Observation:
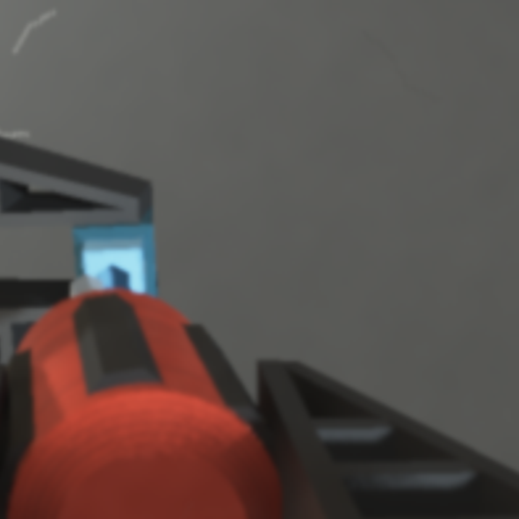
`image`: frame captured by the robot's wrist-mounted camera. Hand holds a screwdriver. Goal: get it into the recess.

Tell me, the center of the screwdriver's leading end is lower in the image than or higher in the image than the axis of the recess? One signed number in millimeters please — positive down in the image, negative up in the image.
+0.3

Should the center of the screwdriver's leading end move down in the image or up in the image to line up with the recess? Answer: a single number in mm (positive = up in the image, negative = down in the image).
+0.3

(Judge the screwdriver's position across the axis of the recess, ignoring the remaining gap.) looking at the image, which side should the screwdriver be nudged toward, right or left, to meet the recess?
right

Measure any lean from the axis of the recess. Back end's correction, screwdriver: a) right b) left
b

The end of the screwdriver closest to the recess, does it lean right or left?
It leans left.

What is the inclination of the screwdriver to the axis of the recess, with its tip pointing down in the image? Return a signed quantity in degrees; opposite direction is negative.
+3

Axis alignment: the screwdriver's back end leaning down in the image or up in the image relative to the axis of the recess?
Up
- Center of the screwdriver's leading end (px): x=87, y=290
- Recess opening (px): x=113, y=282
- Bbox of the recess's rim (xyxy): [96, 264, 131, 300]
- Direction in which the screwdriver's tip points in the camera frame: [-0.14, -0.26, 0.95]
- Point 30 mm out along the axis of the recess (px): x=107, y=351

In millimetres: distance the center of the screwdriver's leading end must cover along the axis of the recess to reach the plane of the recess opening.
Hard to tell when looking along the axis: about 0 to 15 mm. A side view would settle it.
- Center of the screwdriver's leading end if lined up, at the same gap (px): x=113, y=287
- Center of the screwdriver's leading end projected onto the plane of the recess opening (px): x=88, y=285
